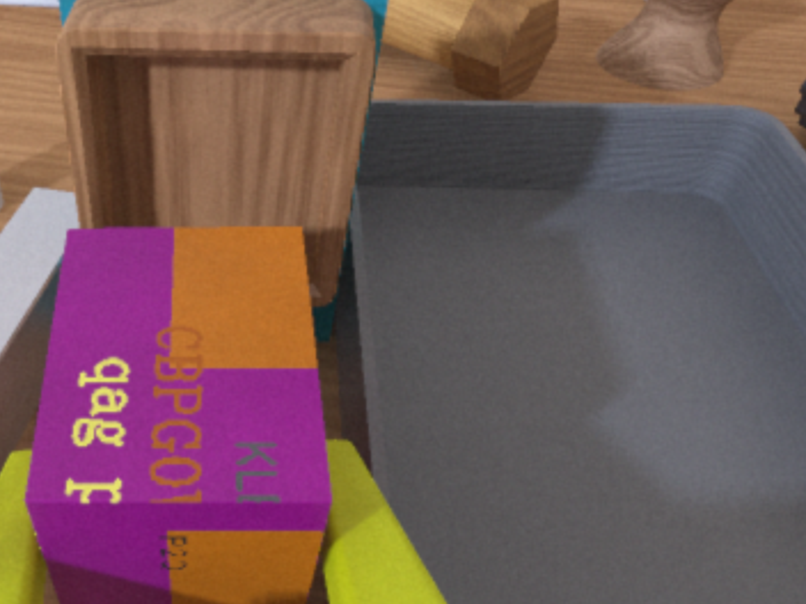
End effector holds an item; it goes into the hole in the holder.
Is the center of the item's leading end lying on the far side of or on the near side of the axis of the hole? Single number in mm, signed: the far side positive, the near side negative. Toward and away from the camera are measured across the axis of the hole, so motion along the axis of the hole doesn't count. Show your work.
Leading end at (185, 316), hole at (210, 186)
Gap along the axis ≈ 24.7 mm
Pushed straight in, it lands at (198, 241)
Its miss has a component of 56.1 px to the far side
Scale that way ≈ 4.51 px/mm
Offset = 56.1 / 4.51 = 12.4 mm
Final answer: +12.4
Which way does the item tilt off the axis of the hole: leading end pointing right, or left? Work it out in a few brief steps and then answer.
Leading end at (185, 316)
50 mm back along its center line: (181, 541)
If it were straight, that would be at (150, 528)
The difference has a component of 32.5 px right
At about 6.58 px/mm, that's 32.5 / 6.58 = 4.9 mm
Its back end leans asin(4.9 / 50) = 6° that way, so its leading end points left
Final answer: Left
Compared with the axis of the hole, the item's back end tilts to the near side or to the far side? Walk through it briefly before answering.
If it were straight, the item would be seen about 39° from end-on
It's seen about 42° from end-on
Its back end leans 42 - 39 = 3° to the far side, so its leading end points to the near side
Final answer: Far side
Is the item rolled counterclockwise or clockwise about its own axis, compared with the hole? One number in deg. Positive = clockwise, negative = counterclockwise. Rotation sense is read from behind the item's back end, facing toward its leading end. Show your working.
Across its leading end, its midline runs from (82, 317) to (290, 316)
Matched to the hole, that would run from (82, 317) to (290, 316)
So it's rolled about 0°
Final answer: 0
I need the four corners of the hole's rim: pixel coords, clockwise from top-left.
(83, 59), (345, 65), (313, 289), (107, 278)
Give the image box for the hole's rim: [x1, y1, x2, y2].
[83, 59, 345, 289]
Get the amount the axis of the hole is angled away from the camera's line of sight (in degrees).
30 deg
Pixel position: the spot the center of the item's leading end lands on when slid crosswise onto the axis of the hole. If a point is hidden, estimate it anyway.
(198, 261)
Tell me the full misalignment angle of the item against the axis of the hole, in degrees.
6 deg
